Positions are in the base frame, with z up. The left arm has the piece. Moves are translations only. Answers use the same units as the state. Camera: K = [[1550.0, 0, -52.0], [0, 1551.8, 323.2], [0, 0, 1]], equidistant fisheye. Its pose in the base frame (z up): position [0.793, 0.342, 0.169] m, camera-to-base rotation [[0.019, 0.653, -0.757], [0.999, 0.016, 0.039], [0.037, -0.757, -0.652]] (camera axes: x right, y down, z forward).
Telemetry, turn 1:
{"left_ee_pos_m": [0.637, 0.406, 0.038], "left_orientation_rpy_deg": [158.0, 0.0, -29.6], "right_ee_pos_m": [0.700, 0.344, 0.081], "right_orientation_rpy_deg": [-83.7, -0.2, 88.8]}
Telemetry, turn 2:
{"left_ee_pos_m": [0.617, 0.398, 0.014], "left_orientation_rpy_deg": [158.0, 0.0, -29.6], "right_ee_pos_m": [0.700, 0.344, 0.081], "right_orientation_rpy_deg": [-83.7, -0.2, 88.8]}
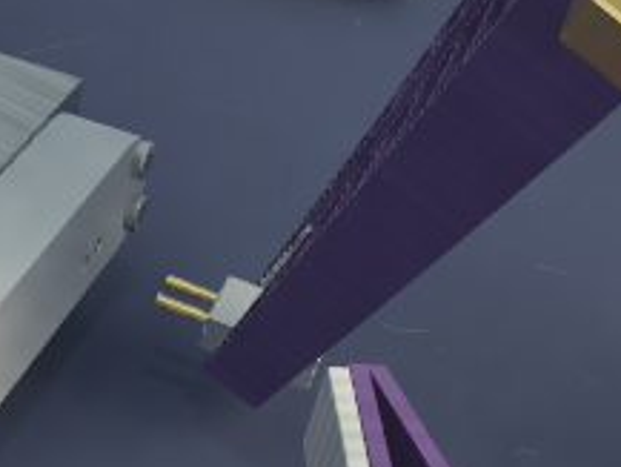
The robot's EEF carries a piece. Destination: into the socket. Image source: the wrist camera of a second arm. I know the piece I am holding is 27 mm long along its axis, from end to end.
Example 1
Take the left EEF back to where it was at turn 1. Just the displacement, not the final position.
[0.020, 0.008, 0.024]
